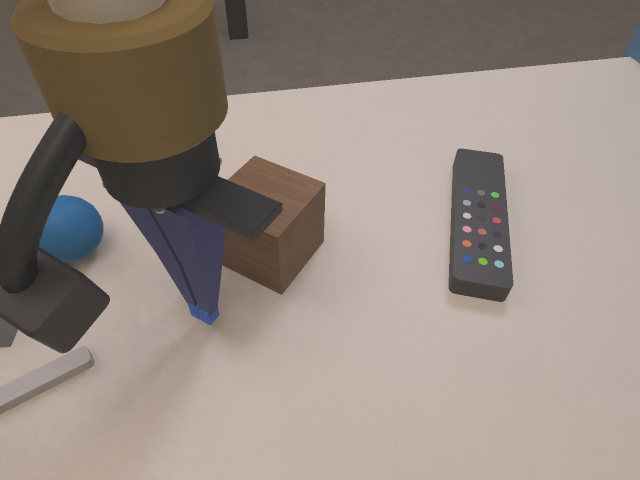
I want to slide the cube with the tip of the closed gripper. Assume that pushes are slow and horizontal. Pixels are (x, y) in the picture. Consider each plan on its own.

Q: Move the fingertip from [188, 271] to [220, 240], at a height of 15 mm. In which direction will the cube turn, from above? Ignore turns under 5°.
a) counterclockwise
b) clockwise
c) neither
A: b

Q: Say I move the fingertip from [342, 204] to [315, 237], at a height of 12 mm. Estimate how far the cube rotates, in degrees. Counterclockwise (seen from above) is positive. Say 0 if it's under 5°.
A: -9

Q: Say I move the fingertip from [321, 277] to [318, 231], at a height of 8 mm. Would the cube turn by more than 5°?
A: Yes.

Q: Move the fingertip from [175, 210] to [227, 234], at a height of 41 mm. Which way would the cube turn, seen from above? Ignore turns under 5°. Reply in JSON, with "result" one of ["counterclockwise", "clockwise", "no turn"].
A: {"result": "counterclockwise"}

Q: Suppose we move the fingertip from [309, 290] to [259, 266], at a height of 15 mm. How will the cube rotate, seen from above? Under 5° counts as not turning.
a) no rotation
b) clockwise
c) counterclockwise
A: b
